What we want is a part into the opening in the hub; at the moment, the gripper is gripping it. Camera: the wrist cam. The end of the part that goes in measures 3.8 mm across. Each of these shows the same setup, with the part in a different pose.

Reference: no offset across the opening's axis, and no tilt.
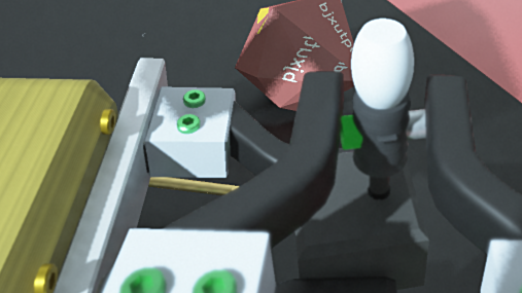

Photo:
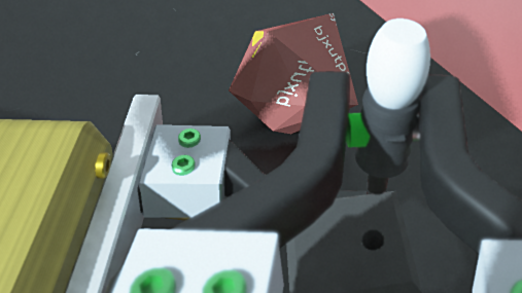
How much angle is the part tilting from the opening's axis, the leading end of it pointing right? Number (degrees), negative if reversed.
-4

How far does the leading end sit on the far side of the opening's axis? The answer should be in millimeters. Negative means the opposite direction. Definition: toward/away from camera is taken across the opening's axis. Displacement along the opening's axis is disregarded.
4.8
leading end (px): (376, 187)
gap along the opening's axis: 9.4 mm

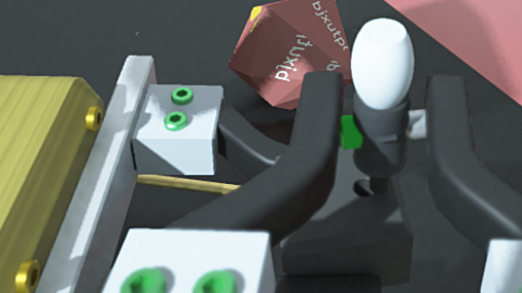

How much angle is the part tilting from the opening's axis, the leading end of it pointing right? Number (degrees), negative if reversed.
0

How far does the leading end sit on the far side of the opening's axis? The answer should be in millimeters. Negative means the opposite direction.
-0.4
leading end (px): (379, 186)
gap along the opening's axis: 0.7 mm

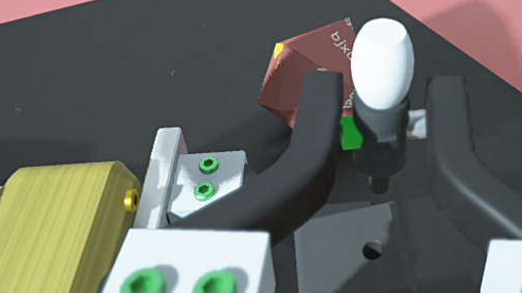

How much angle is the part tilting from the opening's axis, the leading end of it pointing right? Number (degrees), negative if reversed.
-6
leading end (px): (379, 186)
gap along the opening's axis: 21.1 mm

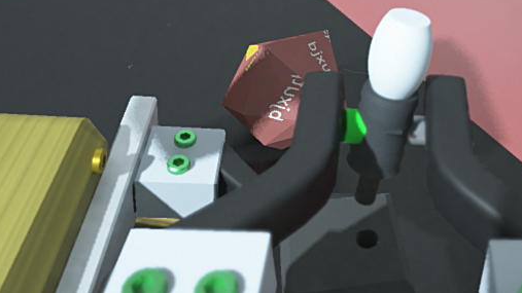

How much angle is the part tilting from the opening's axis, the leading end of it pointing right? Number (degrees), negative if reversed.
-7

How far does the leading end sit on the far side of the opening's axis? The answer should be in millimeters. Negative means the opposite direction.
-0.5
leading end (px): (364, 198)
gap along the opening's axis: 11.6 mm
